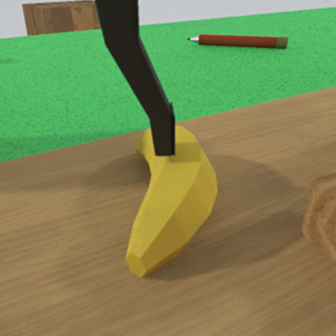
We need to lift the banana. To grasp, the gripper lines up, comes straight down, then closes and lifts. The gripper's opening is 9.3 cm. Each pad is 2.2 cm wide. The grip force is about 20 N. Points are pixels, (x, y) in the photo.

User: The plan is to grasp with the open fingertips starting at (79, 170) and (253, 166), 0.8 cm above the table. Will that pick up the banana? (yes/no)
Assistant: yes
